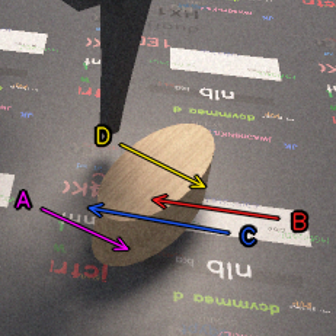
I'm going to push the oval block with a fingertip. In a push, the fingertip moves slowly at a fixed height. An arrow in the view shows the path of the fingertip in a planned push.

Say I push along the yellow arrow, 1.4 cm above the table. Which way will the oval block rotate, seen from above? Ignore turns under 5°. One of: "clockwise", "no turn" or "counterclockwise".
clockwise
